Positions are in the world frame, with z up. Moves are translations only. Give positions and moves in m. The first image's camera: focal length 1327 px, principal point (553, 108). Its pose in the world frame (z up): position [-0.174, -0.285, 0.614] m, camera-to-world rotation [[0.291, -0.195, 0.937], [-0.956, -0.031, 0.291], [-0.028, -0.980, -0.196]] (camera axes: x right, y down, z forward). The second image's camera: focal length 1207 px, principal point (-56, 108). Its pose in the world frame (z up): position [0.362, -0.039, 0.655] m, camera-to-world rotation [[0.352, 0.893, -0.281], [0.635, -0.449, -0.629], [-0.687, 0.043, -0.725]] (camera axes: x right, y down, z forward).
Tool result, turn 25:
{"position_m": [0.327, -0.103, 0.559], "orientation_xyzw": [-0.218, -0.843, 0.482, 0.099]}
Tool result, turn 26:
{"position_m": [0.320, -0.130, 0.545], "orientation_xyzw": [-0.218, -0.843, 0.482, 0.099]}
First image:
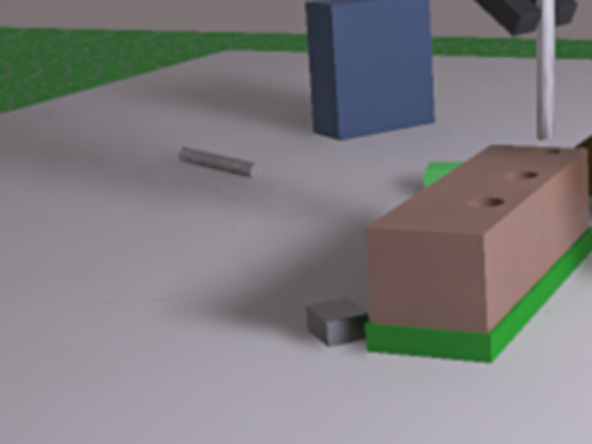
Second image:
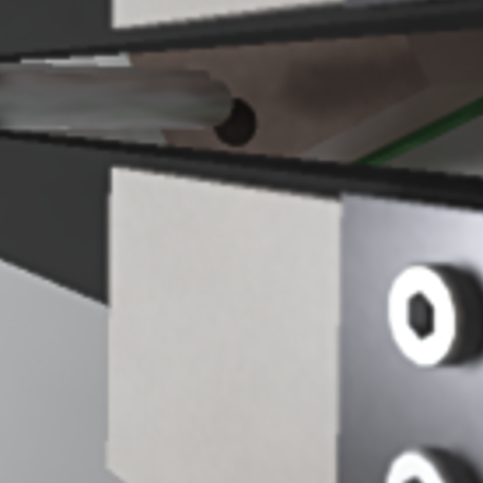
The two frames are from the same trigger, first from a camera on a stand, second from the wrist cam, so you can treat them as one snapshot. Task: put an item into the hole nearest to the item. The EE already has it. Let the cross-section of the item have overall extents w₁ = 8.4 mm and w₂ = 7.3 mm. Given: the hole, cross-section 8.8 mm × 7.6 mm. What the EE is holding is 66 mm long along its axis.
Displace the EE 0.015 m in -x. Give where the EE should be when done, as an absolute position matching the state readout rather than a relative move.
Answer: [0.305, -0.130, 0.545]
